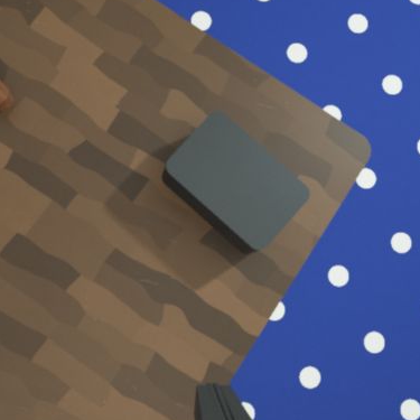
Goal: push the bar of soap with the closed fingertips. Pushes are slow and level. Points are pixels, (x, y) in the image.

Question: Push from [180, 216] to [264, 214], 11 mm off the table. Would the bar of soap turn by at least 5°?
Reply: Yes.
